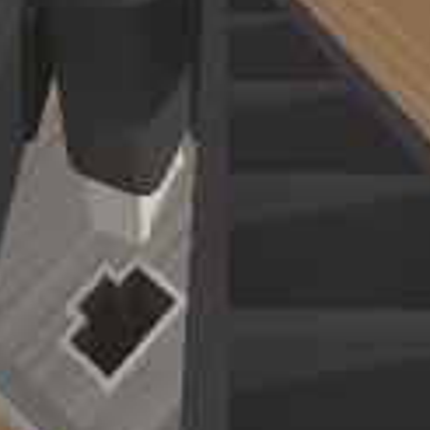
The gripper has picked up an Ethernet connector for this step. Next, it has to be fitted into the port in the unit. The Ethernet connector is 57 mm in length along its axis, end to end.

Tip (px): [138, 195]
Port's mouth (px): [123, 320]
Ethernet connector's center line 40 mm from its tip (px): [123, 8]
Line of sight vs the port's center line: 22 degrees
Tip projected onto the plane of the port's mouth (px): [149, 234]
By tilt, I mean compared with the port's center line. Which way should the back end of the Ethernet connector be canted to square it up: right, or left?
It should be canted left.
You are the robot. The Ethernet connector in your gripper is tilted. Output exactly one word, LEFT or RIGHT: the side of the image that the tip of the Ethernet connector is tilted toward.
LEFT
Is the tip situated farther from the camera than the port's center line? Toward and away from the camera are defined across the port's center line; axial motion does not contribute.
Yes
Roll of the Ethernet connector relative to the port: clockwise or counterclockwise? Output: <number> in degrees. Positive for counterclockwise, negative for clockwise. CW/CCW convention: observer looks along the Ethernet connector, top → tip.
19
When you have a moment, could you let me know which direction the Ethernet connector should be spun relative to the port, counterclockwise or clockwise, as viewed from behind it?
Clockwise
